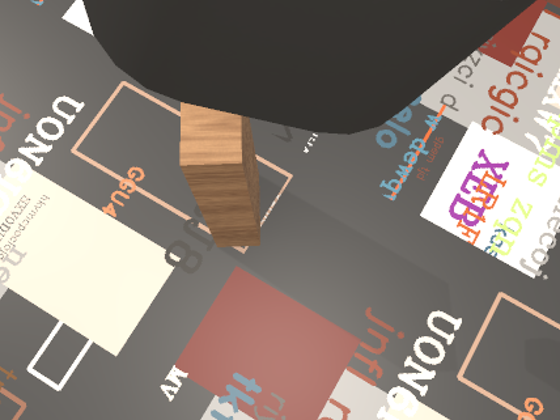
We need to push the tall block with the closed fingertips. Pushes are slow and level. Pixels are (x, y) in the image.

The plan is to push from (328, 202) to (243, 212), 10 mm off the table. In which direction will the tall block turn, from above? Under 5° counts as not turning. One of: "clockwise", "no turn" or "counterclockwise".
clockwise
